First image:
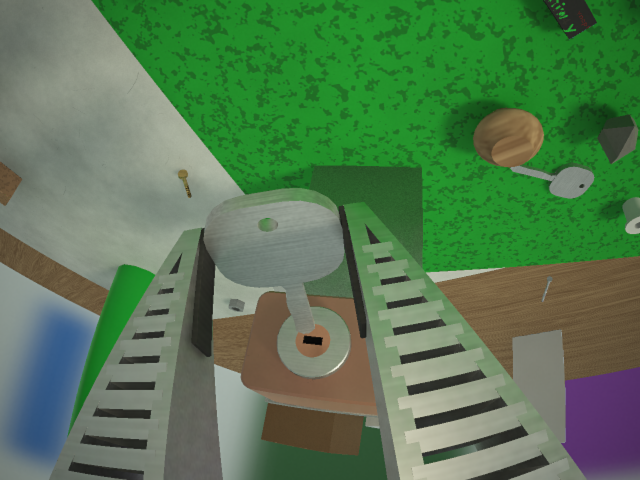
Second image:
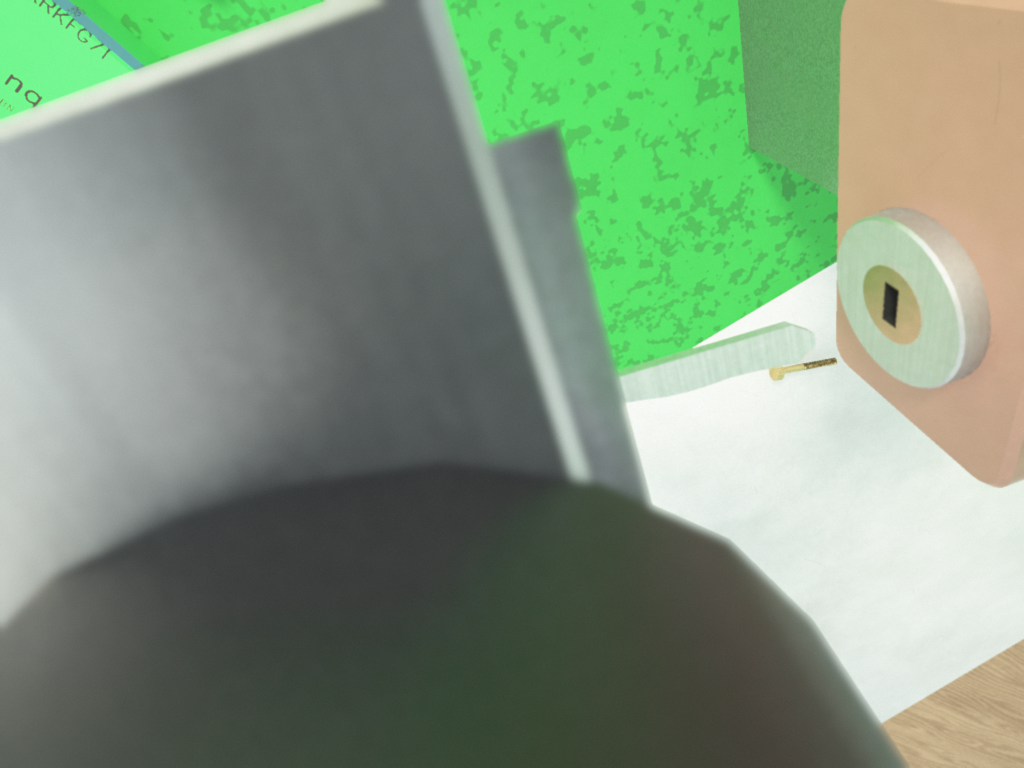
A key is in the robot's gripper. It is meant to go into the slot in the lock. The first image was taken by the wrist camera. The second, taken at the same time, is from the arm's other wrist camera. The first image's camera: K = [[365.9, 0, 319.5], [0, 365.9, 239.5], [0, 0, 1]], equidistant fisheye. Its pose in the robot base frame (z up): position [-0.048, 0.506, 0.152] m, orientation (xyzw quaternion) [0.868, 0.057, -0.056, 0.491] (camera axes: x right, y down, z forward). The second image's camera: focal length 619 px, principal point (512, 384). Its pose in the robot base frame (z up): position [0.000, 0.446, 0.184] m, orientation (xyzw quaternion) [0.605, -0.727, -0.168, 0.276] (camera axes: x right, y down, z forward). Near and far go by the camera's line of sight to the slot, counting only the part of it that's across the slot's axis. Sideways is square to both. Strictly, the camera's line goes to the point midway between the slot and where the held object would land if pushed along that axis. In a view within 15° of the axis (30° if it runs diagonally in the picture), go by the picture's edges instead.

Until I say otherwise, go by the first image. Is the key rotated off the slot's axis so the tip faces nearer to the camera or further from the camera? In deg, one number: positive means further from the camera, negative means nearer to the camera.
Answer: -2.8
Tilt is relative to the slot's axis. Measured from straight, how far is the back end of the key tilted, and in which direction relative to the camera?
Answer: 2.8°, away from the camera
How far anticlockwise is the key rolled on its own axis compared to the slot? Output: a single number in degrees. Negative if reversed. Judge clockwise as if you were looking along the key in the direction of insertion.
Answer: 15.7
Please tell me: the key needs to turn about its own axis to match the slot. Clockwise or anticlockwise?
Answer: clockwise
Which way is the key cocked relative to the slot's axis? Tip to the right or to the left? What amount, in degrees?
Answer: 4.6 deg left
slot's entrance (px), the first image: (312, 340)
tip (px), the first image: (306, 330)
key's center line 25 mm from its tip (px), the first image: (292, 291)
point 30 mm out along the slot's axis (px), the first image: (293, 308)
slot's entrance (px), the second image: (890, 305)
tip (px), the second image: (811, 336)
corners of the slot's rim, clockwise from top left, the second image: (885, 281), (899, 290), (896, 328), (882, 318)
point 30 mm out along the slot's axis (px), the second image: (693, 381)
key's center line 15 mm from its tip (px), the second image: (708, 366)
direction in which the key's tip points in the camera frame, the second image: [0.95, -0.29, -0.08]
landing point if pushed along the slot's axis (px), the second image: (891, 305)
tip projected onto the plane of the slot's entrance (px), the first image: (312, 341)
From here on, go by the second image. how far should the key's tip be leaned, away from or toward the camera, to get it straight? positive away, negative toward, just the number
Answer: +2.4°
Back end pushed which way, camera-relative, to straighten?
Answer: Toward the camera.
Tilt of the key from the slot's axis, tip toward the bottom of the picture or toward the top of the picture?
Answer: down
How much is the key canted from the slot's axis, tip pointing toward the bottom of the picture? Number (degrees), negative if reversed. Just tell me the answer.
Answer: 4.8
